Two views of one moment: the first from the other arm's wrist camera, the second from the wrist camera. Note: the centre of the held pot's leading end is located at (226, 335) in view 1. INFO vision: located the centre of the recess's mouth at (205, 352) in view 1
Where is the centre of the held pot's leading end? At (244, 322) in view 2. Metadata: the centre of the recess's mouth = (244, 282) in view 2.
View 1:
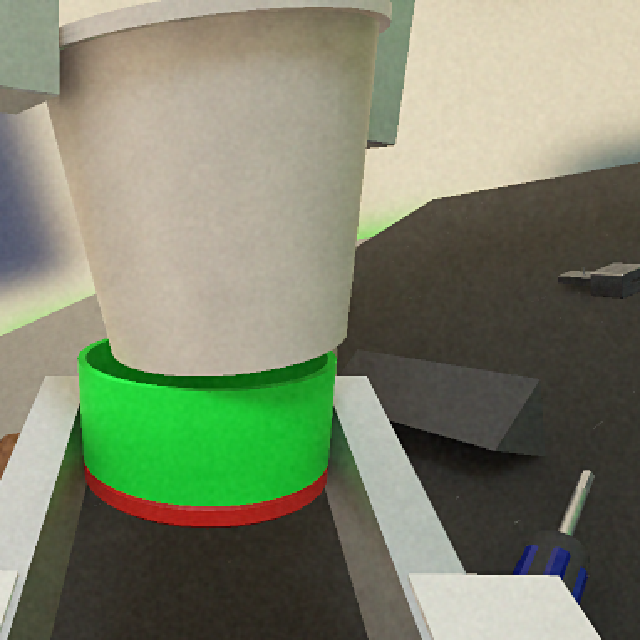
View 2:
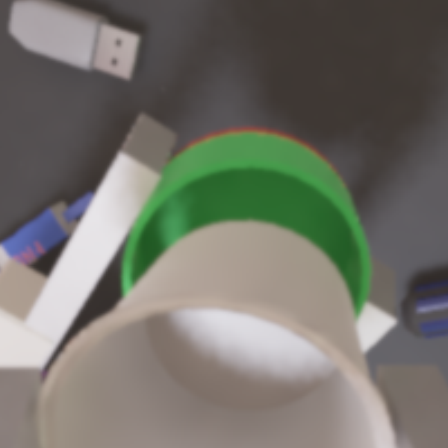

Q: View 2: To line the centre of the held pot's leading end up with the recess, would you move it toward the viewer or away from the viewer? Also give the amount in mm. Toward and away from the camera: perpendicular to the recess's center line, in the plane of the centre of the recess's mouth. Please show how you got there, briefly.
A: View 2: leading end at (244, 322), recess at (244, 282)
View 1: leading end at (226, 335), recess at (205, 352)
Let g be the gap along the axis, d the offset away from view 2's camera, and s the offset to the right in view 2
s ≈ 0.0 mm
In view 2 it looks 7.8 mm out along the axis: 0.4 g + 0.91 d = 7.8
In view 1 it looks 3.0 mm out along the axis: 0.97 g - 0.2 d + 0.14 s = 3.0
Solving: g = 4.5 mm, d = 6.6 mm
Final answer: Toward, 6.6 mm

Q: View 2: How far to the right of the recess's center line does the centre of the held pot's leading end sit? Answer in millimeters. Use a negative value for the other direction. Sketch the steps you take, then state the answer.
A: Leading end at (244, 322), recess at (244, 282)
Gap along the axis ≈ 4.5 mm
Pushed straight in, it lands at (244, 312)
Its miss has a component of 0.1 px to the left
Scale that way ≈ 5.1 px/mm
Offset = 0.1 / 5.1 = 0.0 mm
Final answer: 0.0

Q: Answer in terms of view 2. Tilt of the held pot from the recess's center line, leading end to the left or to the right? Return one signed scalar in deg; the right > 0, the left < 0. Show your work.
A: Leading end at (244, 322)
30 mm back along its center line: (223, 405)
If it were straight, that would be at (244, 406)
The difference has a component of 21.3 px to the left
At about 6.17 px/mm, that's 21.3 / 6.17 = 3.5 mm
Its back end leans asin(3.5 / 30) = 7° that way, so its leading end points to the right
Final answer: 7
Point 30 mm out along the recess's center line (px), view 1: (207, 184)
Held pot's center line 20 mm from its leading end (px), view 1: (217, 219)
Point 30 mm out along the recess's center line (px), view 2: (244, 357)
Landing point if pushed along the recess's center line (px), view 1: (226, 359)

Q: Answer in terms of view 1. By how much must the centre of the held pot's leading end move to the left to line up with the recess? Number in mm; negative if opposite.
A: 3.8

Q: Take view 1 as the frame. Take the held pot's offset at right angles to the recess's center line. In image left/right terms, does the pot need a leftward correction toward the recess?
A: Yes
